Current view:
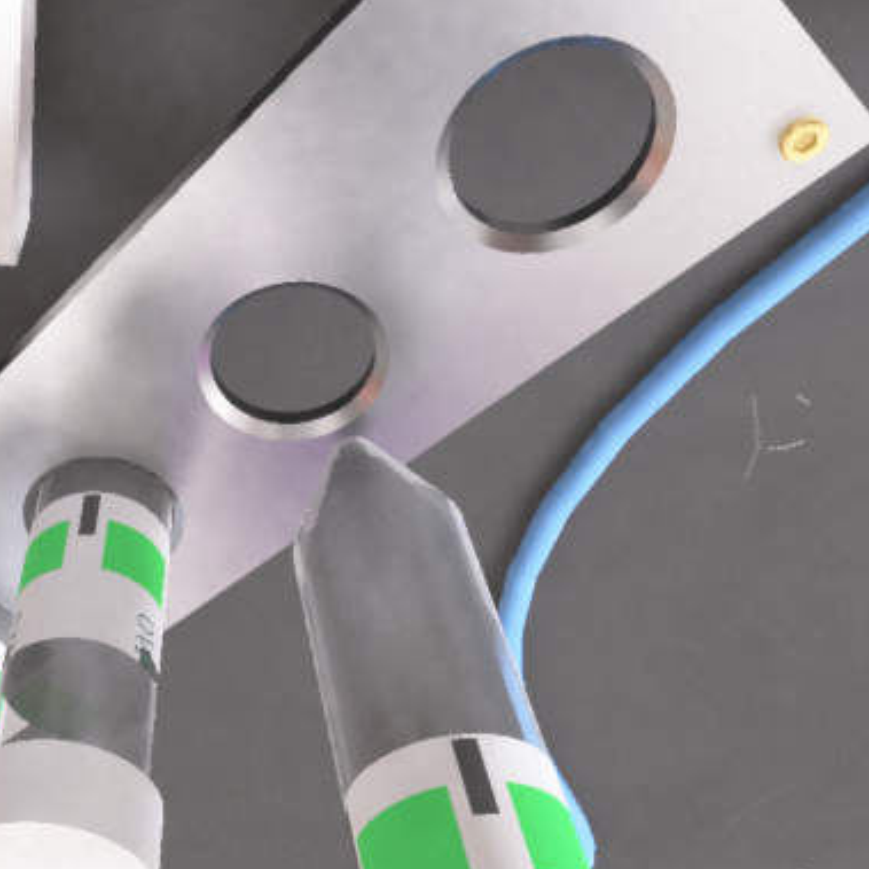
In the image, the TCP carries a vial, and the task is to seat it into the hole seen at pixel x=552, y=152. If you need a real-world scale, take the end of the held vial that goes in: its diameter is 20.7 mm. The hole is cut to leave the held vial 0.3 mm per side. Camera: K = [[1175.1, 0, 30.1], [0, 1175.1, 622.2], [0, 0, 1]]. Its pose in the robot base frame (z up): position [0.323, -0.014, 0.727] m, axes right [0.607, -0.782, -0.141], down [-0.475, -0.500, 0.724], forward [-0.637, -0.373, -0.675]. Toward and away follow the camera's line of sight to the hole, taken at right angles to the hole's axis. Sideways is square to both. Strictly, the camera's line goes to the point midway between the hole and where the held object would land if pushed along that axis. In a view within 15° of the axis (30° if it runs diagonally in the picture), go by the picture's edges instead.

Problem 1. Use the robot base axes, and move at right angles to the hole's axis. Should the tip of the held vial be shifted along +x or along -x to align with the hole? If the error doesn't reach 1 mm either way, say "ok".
+x
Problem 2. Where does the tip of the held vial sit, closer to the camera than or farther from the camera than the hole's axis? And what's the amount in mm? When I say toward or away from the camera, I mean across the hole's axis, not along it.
Farther, 33 mm
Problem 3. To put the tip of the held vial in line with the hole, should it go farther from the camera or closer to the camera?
Closer
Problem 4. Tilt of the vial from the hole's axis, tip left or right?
Left
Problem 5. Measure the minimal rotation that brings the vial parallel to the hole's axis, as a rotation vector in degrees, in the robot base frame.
[-6, -5, 0]
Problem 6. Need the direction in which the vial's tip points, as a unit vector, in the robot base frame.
[-0.09, 0.10, -0.99]
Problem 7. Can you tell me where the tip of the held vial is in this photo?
(351, 451)
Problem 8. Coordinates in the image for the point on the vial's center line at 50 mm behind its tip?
(434, 749)
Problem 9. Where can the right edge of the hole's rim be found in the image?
(660, 121)
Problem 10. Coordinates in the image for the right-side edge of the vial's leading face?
(370, 446)
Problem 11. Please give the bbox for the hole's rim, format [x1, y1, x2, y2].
[449, 51, 659, 241]
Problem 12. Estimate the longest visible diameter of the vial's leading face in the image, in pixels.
40 px
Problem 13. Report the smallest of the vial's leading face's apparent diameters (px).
29 px
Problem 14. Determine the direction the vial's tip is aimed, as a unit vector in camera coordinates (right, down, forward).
[0.01, -0.73, 0.69]
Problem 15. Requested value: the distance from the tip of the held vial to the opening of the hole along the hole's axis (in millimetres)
3 mm
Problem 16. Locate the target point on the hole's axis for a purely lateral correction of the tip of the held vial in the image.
(556, 165)
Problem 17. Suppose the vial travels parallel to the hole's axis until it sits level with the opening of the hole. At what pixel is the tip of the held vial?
(350, 437)
